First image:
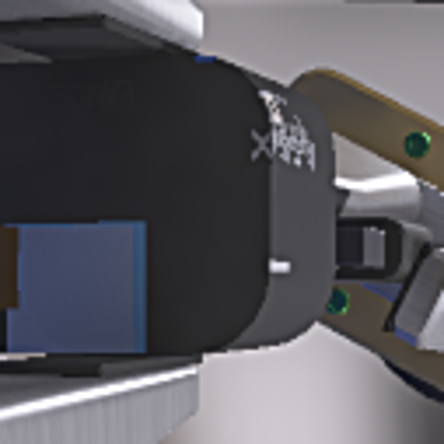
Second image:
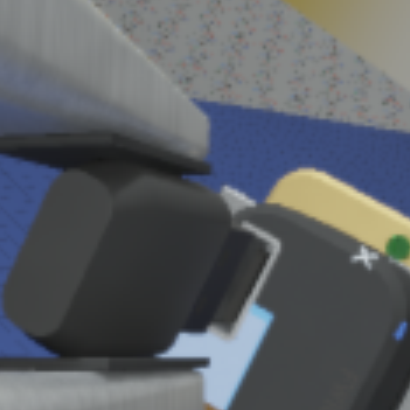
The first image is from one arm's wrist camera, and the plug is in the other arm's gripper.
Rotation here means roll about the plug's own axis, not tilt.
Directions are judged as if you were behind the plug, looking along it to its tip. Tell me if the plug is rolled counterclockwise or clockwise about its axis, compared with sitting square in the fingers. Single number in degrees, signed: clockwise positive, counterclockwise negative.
28

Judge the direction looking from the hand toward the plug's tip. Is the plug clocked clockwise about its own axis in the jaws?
Yes

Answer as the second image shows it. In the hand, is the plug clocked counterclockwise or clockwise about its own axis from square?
Clockwise

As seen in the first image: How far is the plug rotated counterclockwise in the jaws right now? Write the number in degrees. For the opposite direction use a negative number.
28
